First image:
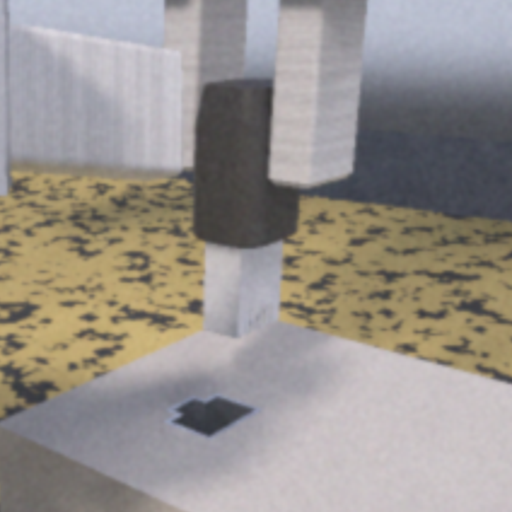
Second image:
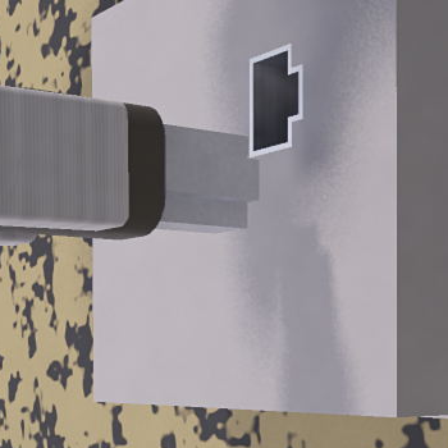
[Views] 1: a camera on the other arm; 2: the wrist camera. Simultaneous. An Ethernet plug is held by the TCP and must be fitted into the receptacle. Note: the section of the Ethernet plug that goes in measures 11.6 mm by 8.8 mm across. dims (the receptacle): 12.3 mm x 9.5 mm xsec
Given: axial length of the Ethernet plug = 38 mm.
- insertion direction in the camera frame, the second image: [0.85, -0.01, 0.53]

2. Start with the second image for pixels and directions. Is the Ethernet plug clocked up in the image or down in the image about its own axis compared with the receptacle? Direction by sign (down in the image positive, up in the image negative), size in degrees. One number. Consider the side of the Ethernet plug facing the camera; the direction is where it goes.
+0.7
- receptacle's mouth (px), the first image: (213,415)
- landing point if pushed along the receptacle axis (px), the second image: (292,192)

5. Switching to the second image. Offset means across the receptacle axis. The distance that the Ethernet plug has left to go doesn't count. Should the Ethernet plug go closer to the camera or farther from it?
Farther

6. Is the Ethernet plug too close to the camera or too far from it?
Too close
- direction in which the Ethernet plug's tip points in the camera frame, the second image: [0.84, -0.01, 0.54]

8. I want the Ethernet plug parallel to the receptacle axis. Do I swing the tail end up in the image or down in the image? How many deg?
down, 0.3°
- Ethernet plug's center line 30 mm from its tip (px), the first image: (249,138)
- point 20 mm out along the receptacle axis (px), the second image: (149,82)
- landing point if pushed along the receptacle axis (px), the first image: (237,382)
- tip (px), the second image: (232,186)
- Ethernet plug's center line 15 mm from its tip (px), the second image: (136,175)
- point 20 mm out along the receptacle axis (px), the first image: (219,292)
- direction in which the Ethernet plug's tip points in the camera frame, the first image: [0.03, 0.94, 0.35]
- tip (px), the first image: (241,325)
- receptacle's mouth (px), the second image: (270,102)
